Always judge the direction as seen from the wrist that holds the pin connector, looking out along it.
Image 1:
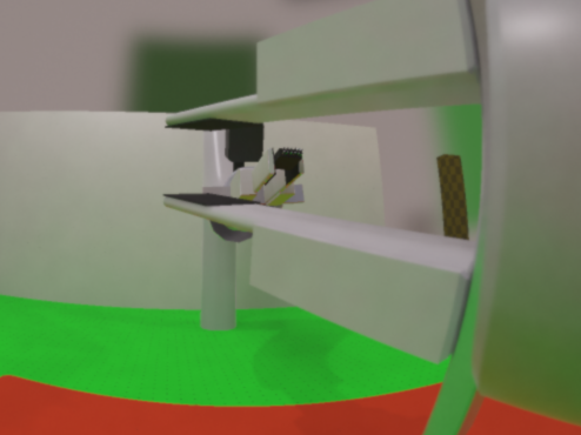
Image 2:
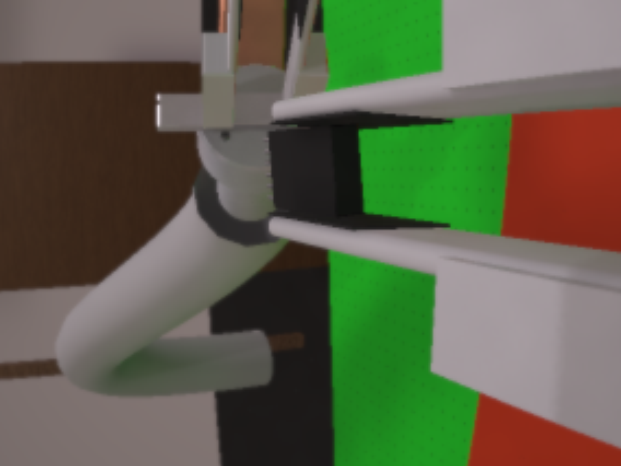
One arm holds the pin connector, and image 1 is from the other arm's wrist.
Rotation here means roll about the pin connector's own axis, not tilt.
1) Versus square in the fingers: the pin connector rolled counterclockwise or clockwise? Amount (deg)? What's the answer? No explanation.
6.8 deg counterclockwise

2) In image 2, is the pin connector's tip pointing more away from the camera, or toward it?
Away
